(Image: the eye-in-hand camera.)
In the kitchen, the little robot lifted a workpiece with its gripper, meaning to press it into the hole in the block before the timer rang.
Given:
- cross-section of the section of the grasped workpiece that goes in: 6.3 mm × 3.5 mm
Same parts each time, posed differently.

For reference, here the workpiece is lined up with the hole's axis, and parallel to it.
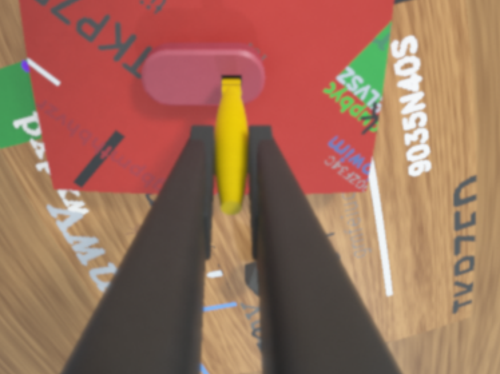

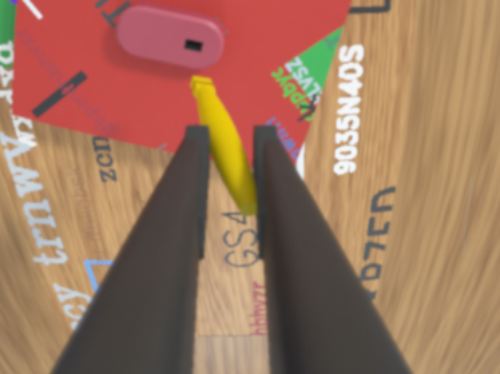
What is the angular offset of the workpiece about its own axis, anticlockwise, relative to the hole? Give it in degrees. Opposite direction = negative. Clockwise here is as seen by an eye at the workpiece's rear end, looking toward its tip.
-3
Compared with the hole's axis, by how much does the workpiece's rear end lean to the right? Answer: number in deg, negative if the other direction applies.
13
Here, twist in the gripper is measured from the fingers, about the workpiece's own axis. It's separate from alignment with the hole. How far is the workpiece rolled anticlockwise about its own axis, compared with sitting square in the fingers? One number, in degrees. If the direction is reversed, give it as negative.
-17
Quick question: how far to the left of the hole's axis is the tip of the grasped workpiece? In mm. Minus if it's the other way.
-4.7
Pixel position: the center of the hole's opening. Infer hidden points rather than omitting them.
(193, 45)

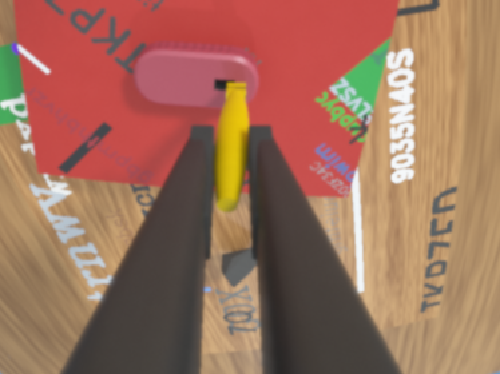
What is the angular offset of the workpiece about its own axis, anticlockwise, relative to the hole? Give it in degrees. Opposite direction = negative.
5
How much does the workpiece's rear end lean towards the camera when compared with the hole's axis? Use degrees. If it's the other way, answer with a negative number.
6
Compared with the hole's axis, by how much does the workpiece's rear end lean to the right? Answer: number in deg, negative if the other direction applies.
-2
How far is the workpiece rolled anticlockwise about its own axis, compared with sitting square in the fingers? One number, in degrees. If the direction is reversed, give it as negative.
0
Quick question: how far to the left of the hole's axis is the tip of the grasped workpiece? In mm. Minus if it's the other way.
-4.3
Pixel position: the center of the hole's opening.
(224, 85)

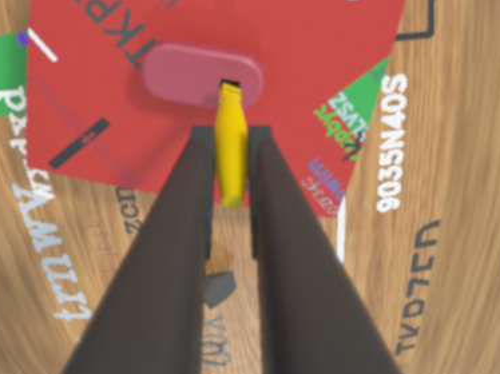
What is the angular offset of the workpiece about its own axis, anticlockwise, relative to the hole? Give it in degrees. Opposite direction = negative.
-11
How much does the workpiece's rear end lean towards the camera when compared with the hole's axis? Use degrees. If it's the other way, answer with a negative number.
0
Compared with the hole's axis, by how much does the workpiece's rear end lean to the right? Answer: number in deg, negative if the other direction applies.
0
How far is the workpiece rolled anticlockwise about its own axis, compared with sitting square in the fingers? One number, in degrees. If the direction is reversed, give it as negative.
-21
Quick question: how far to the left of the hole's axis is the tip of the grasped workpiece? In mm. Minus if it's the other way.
0.0
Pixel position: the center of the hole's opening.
(229, 85)

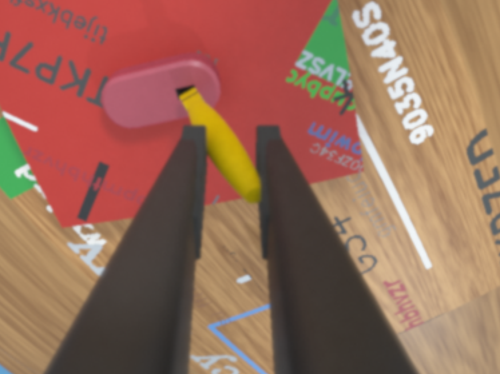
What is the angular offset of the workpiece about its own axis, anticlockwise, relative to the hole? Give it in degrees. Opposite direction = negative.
11
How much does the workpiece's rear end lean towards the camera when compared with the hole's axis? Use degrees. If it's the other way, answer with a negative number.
9
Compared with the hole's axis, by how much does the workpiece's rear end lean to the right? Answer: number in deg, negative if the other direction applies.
16
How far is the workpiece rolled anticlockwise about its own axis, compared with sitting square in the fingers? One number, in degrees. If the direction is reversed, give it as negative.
26
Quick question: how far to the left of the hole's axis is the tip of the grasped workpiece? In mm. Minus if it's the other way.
-1.2
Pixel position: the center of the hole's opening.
(186, 92)

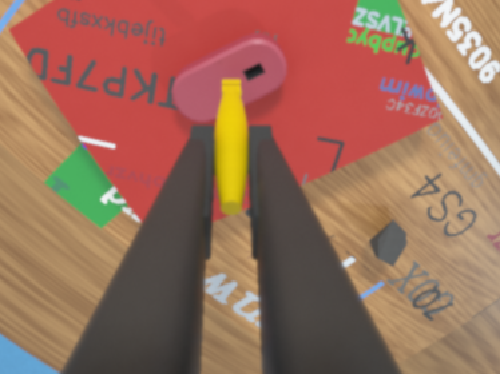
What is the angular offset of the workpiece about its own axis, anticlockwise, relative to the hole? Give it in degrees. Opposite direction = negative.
-28
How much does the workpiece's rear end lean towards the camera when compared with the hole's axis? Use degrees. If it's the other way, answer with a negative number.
-3
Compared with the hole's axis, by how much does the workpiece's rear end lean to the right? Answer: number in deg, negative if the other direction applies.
2
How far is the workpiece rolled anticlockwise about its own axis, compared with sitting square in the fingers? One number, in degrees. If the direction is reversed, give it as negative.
0
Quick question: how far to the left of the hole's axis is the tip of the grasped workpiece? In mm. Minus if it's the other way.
7.8
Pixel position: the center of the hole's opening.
(253, 72)

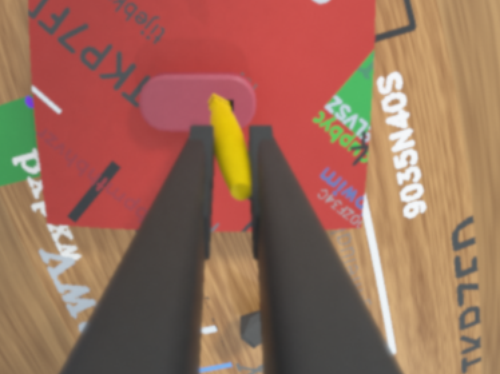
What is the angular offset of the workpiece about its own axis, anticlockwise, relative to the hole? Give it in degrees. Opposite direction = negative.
-31
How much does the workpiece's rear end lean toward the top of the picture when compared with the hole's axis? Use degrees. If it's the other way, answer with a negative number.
-5
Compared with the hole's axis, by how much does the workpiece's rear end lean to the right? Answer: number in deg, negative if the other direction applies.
6
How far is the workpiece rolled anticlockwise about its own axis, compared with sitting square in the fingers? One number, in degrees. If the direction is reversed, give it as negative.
-31
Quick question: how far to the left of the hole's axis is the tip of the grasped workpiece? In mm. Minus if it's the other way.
1.9
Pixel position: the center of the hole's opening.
(224, 105)

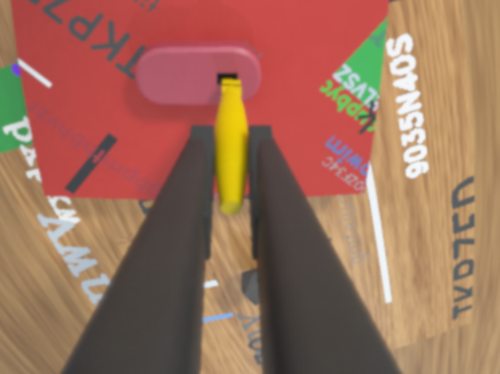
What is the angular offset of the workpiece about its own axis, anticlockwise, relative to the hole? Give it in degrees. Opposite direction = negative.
-3
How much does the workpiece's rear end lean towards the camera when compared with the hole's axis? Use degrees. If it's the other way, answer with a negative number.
-2
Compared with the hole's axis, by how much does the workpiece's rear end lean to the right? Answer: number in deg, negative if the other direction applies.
-2
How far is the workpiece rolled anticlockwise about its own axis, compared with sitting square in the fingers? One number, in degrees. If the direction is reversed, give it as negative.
-3
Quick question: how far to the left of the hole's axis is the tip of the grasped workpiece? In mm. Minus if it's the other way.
-1.3
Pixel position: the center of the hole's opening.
(227, 78)
